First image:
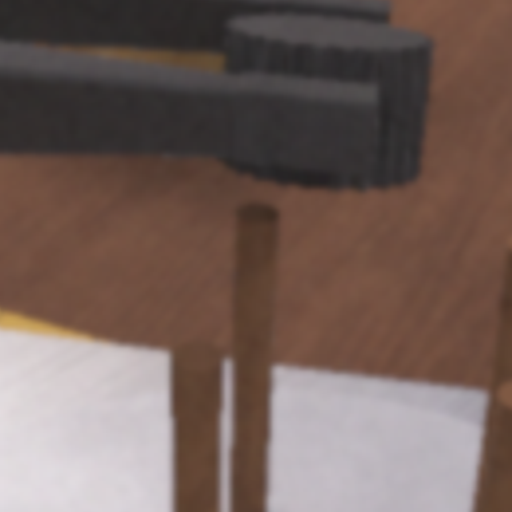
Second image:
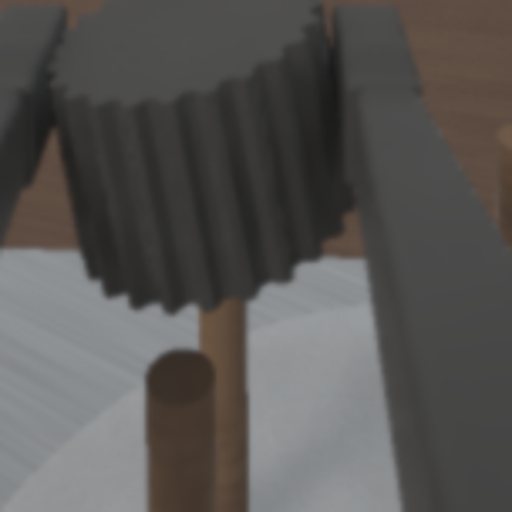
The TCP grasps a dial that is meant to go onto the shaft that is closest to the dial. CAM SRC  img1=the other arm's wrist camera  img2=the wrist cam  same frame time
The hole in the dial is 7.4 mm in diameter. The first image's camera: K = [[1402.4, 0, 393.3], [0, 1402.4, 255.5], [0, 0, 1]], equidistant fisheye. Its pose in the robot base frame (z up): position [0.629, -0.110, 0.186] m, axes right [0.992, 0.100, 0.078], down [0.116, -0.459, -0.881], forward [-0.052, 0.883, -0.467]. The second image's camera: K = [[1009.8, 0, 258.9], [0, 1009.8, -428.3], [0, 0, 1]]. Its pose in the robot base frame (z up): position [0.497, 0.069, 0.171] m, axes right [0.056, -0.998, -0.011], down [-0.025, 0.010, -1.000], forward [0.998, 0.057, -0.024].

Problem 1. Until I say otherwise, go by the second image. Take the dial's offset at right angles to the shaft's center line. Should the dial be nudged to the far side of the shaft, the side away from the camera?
No
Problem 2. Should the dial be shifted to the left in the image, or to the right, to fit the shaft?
It should be shifted to the left.
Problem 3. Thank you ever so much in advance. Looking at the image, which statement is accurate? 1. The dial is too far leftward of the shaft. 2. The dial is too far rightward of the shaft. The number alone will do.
2
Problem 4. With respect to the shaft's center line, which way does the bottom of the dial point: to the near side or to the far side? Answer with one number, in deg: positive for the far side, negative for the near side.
-2
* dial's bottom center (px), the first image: (318, 164)
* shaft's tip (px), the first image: (257, 213)
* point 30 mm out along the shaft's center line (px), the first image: (265, 31)
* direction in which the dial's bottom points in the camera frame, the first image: [-0.10, 0.95, 0.30]
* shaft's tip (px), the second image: (180, 376)
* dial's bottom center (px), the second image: (220, 208)
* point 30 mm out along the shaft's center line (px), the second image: (176, 81)
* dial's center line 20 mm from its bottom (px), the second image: (184, 29)
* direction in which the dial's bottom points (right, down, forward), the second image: [0.19, 0.98, 0.01]
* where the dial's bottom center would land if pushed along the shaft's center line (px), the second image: (221, 306)
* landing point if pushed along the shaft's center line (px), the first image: (314, 229)
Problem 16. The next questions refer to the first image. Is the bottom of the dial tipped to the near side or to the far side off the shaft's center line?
near side
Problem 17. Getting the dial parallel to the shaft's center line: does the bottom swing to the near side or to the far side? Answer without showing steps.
far side
